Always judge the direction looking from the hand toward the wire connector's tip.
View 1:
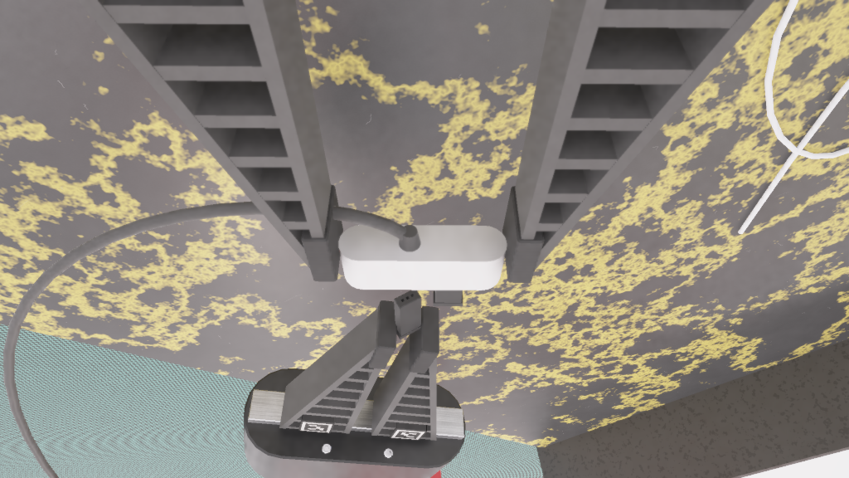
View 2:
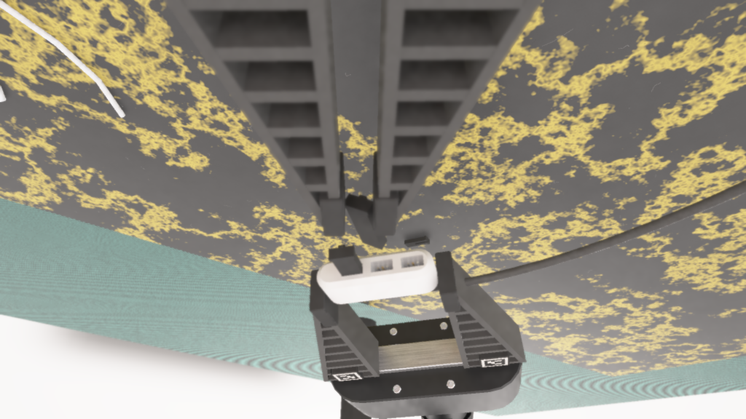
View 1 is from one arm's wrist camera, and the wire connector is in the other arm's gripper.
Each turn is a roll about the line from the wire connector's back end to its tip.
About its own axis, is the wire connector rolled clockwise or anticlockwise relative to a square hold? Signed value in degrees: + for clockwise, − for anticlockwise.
+31
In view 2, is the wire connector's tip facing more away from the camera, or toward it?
Away
